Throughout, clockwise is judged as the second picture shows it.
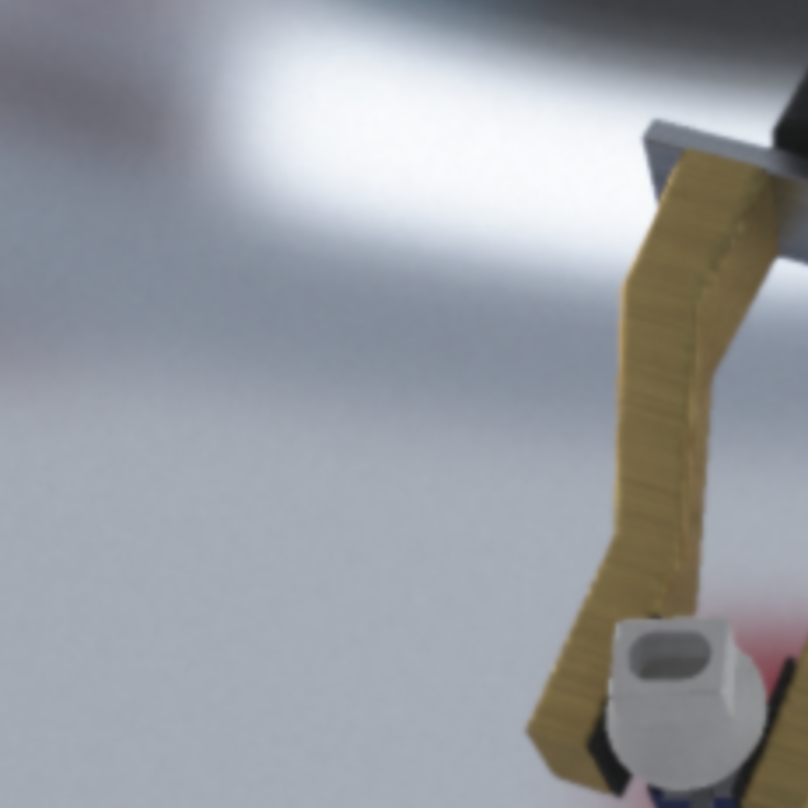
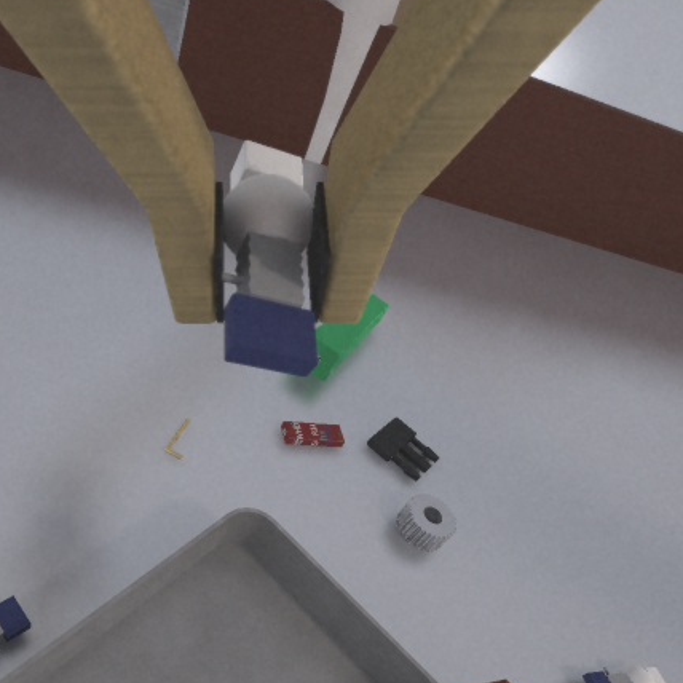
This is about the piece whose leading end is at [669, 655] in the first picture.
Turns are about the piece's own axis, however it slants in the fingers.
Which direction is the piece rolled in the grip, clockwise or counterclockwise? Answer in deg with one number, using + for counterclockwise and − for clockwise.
-20
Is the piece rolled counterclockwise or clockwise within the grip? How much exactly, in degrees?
clockwise, 20 degrees
